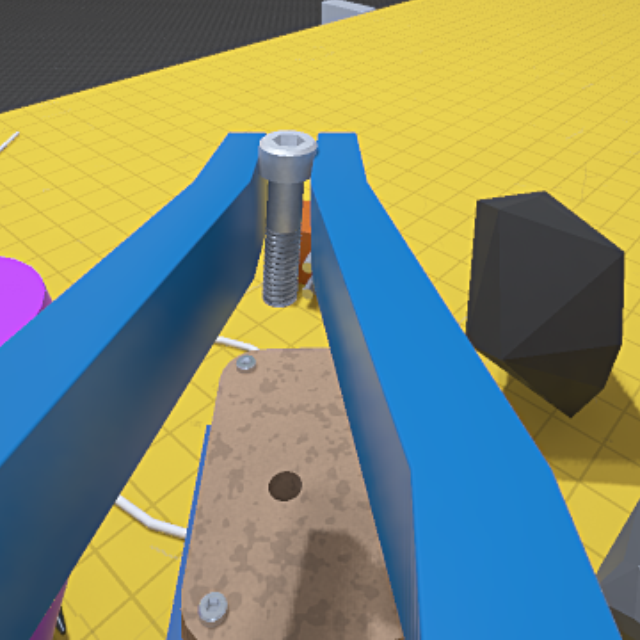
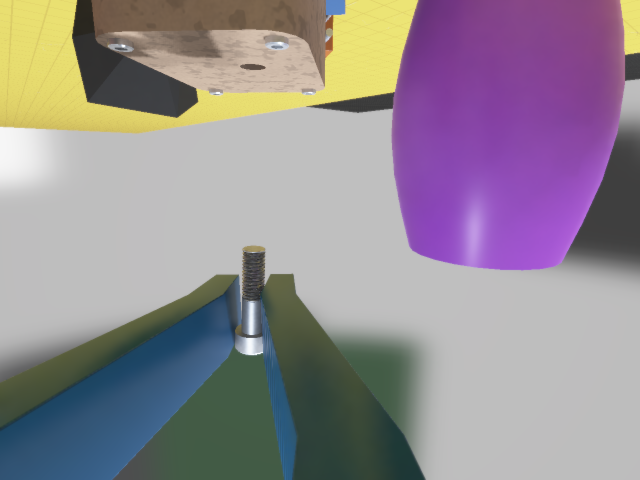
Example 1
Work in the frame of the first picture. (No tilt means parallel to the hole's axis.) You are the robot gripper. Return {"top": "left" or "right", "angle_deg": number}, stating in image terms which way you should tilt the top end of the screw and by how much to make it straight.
{"top": "left", "angle_deg": 3}

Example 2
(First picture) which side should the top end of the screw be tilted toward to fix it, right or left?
left

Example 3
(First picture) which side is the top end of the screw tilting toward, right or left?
right

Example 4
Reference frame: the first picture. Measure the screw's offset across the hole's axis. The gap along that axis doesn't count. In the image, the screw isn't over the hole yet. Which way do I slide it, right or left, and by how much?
Right, 1.1 mm

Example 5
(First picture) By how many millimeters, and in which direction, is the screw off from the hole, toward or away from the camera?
6.5 mm toward the camera

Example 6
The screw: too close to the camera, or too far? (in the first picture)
Too close

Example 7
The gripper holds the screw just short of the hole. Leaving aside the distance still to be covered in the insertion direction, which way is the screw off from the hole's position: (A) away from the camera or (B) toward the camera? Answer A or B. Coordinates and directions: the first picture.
B
